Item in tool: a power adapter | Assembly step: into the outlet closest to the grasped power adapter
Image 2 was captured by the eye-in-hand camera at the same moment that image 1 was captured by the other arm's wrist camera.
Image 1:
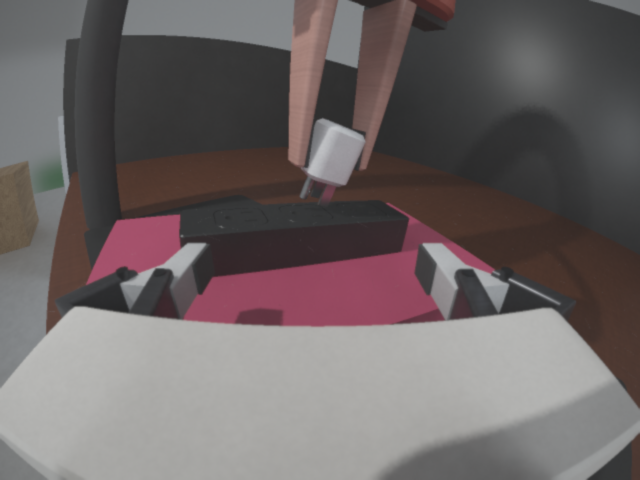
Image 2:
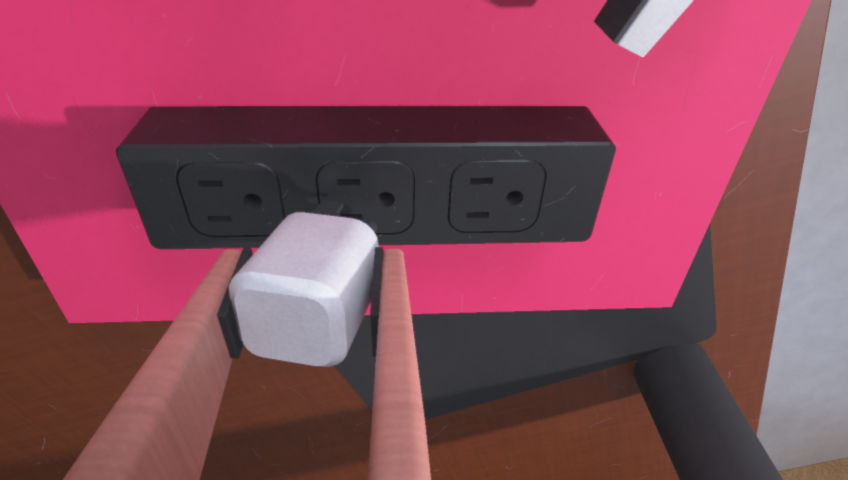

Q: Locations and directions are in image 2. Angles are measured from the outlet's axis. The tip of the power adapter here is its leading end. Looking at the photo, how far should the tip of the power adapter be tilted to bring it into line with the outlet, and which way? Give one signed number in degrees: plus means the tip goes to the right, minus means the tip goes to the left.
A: -15.4°

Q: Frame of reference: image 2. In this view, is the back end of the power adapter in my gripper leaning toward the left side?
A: Yes

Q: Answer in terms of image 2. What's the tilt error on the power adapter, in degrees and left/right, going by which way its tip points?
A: 15.4° right

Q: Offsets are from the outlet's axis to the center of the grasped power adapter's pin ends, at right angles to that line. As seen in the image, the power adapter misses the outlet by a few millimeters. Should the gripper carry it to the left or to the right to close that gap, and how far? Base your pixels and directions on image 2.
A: To the right, 4 mm

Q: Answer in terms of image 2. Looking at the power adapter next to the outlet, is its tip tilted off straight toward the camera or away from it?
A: Its tip is tilted off away from the camera.

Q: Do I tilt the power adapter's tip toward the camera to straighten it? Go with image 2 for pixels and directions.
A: Yes.

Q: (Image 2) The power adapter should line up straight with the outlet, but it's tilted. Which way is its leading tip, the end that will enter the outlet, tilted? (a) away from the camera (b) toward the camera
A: a

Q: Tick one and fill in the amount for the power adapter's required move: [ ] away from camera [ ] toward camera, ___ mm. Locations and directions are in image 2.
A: Toward camera, 5 mm

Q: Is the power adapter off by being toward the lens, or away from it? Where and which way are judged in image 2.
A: Away from the lens, 5 mm.

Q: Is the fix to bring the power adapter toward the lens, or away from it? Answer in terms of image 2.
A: Toward the lens, 5 mm.
